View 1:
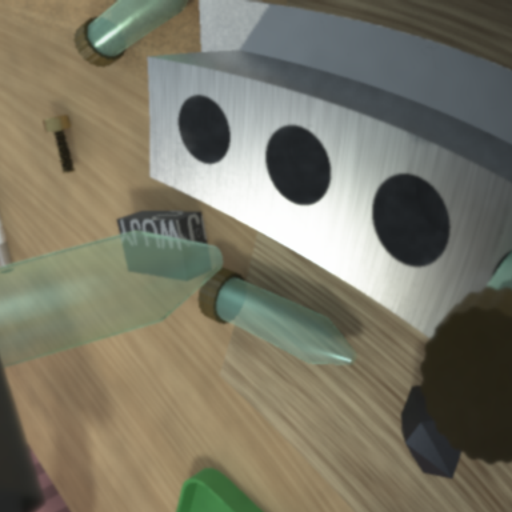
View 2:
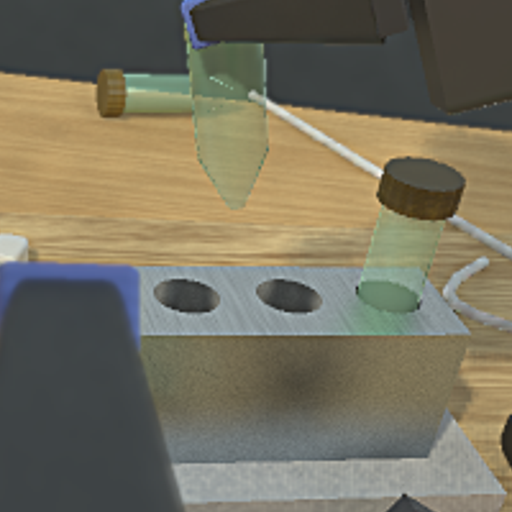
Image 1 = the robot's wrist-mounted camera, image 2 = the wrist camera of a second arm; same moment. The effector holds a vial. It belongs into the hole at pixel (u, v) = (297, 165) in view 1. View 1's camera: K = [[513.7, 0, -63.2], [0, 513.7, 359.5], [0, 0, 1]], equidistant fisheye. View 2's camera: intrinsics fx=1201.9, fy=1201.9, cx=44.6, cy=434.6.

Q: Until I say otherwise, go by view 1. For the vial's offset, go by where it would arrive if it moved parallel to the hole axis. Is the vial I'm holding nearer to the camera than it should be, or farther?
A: It's farther than it should be.
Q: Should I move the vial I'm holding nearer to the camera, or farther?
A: I should move it nearer.
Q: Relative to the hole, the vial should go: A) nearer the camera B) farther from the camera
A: A
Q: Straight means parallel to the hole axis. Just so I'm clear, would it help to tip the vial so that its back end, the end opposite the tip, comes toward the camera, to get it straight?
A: Yes
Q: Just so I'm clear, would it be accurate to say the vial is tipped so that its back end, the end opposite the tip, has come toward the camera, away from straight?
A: No
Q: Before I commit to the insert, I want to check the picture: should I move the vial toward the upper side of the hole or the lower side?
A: Move it toward the upper side in the picture.
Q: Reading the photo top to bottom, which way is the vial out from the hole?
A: Toward the bottom
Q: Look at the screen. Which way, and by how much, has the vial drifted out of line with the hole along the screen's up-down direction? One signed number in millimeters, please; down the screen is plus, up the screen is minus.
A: +12.3 mm
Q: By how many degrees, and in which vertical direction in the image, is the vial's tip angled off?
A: 6° down
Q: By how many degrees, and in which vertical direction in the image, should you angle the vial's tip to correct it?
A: 6° up
